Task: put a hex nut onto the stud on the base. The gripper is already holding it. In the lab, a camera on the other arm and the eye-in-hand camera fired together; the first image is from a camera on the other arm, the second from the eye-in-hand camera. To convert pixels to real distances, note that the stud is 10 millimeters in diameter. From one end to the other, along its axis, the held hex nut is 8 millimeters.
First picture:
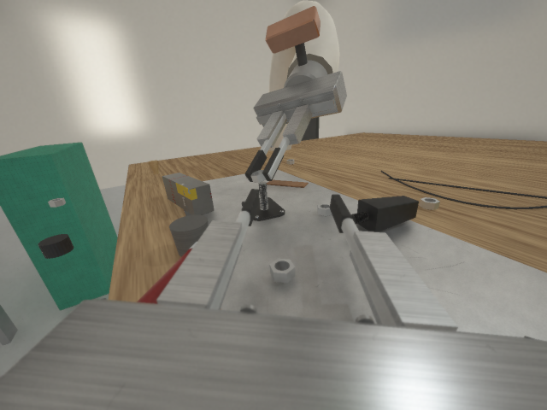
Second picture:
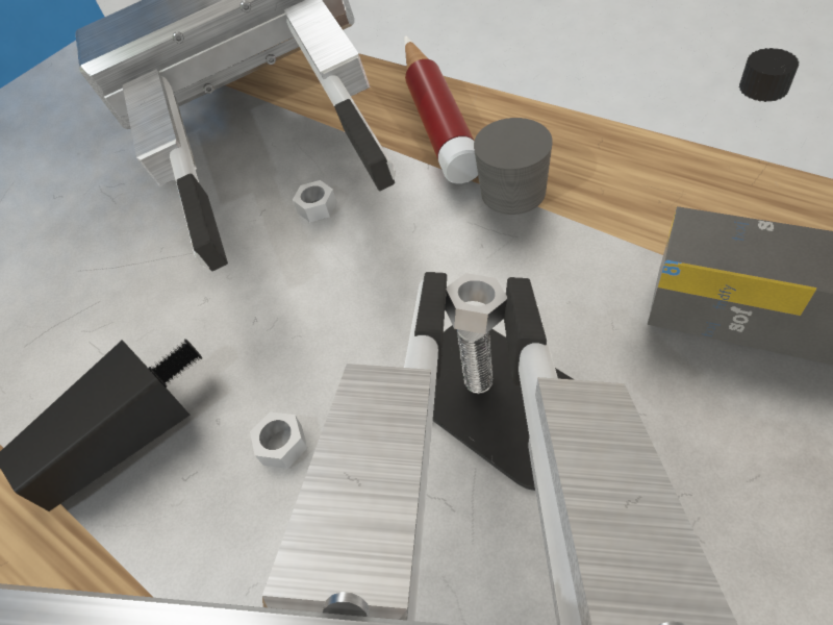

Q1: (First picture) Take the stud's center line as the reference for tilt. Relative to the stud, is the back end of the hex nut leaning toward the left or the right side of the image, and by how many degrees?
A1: Toward the left side, 12 degrees
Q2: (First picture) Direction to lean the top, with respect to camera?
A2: Away from the camera.
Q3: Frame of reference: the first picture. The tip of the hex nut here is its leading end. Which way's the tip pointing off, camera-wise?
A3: Away from the camera.
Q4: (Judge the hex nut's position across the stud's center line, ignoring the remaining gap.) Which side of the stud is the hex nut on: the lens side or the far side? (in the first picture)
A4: the lens side
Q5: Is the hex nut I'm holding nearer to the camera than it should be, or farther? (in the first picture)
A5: It's nearer than it should be.
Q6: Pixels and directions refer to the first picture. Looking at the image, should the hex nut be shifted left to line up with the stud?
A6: No
